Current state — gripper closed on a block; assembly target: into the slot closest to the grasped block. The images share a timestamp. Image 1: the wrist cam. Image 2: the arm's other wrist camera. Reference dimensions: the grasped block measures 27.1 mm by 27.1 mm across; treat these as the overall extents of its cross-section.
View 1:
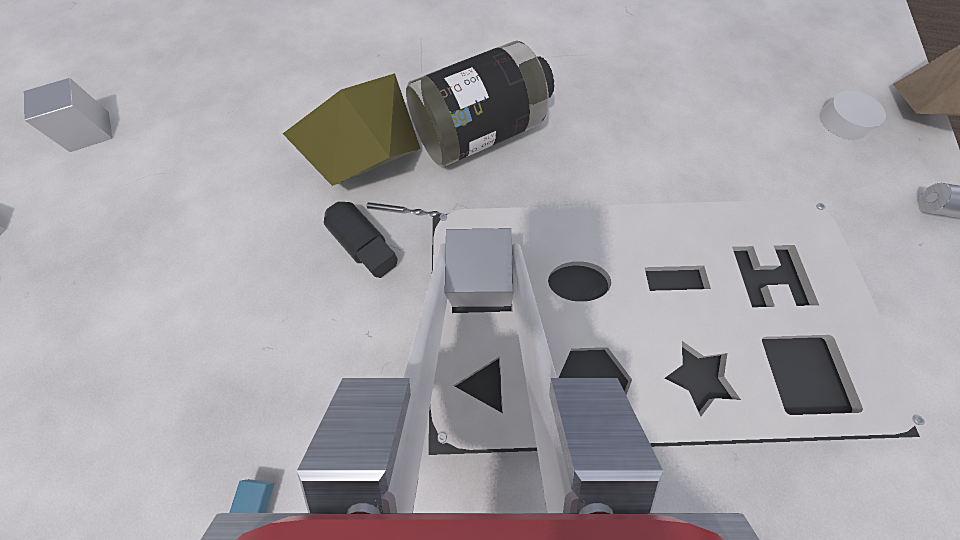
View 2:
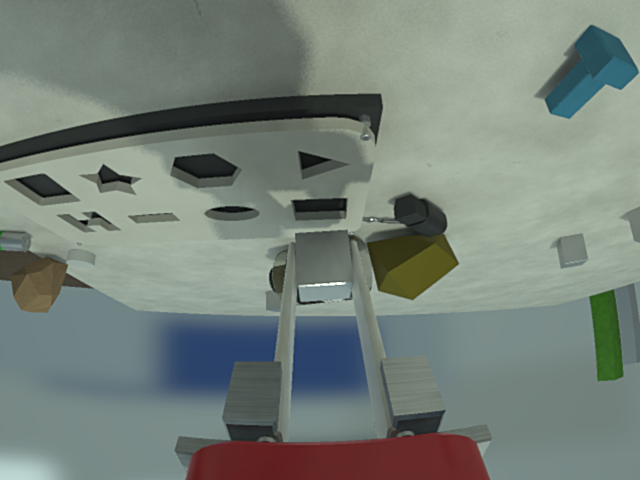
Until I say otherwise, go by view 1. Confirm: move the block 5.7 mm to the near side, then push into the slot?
No. That move goes the wrong way. Tilt the block's tail end 2.4° right and 7.3° to the far side, pivoting on its leading end. Move the block 5.7 mm to the far side. Then slide it straight in.
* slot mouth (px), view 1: (481, 284)
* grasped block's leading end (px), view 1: (481, 278)
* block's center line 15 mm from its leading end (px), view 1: (480, 269)
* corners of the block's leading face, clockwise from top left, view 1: (453, 251), (509, 250), (510, 306), (452, 306)
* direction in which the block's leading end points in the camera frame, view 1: [0.04, 0.28, 0.96]
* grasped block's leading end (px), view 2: (321, 242)
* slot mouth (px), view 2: (320, 210)
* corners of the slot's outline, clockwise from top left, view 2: (290, 199), (348, 197), (346, 218), (295, 220)
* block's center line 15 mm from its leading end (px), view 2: (323, 267)
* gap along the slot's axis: 21.5 mm
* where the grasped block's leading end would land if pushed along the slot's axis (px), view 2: (320, 206)
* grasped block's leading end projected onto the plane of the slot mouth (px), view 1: (481, 294)
